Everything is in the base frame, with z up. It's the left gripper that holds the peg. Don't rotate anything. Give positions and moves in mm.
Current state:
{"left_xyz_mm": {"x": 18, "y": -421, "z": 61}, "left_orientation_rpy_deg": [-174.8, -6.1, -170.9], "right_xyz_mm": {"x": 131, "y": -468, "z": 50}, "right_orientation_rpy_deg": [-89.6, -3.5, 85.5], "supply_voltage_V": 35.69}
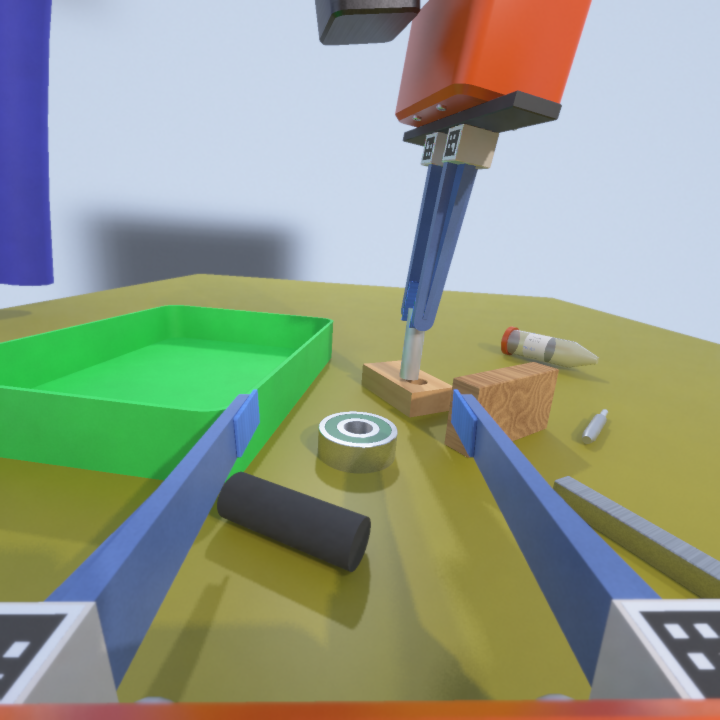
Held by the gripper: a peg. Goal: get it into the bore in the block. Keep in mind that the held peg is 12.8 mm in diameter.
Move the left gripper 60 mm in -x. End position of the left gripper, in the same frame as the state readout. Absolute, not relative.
{"x": -42, "y": -421, "z": 61}
